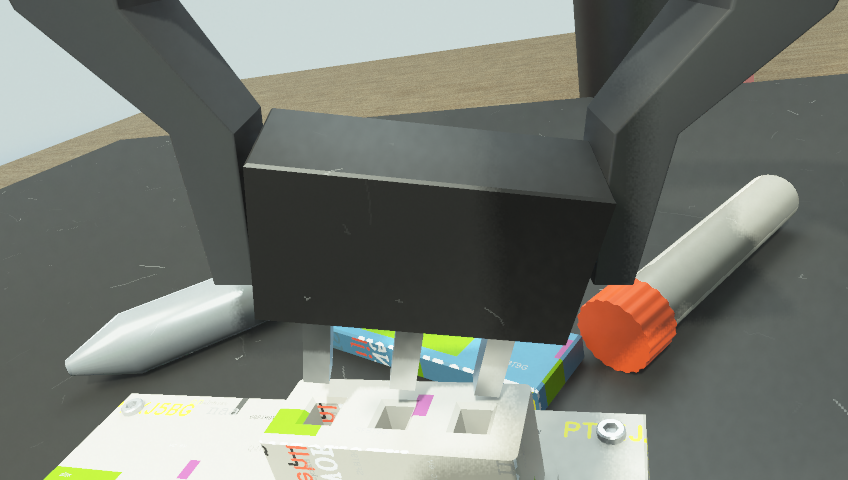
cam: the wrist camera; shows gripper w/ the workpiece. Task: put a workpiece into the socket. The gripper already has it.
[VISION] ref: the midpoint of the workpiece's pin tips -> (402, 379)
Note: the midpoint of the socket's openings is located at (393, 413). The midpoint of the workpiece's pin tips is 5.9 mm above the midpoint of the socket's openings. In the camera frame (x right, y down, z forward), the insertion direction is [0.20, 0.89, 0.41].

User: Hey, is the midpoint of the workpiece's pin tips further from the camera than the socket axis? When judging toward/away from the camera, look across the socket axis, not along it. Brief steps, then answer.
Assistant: Lower end at (402, 379), socket at (393, 413)
Gap along the axis ≈ 5.9 mm
Pushed straight in, it lands at (411, 411)
Its miss has a component of 3.3 px nearer to the camera
Scale that way ≈ 4.44 px/mm
Offset = 3.3 / 4.44 = 0.7 mm
=> no

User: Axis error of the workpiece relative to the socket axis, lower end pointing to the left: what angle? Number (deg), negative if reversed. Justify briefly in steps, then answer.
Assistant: Lower end at (402, 379)
30 mm back along its center line: (425, 205)
If it were straight, that would be at (350, 185)
The difference has a component of 63.8 px to the right
At about 8.47 px/mm, that's 63.8 / 8.47 = 7.5 mm
Its back end leans asin(7.5 / 30) = 14° that way, so its lower end points to the left
=> 14

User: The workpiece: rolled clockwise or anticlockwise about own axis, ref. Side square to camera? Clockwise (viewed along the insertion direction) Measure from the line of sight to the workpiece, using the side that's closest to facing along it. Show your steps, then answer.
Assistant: Across its lower end, its midline runs from (305, 371) to (498, 387)
Square to the camera, that would run from (306, 366) to (498, 392)
So it's rolled about 4° anticlockwise
=> anticlockwise

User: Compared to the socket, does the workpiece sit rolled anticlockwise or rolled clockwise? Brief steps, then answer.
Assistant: Across its lower end, its midline runs from (305, 371) to (498, 387)
Matched to the socket, that would run from (312, 352) to (496, 408)
So it's rolled about 16° anticlockwise
=> anticlockwise

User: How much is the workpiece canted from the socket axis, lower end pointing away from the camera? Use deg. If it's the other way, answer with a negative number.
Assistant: 16

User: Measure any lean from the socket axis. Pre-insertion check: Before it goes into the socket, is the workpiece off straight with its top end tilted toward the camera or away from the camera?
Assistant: Its top end is tilted 16° toward the camera.
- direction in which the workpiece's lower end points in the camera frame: [-0.11, 0.79, 0.60]
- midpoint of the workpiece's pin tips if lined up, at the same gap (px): (384, 381)
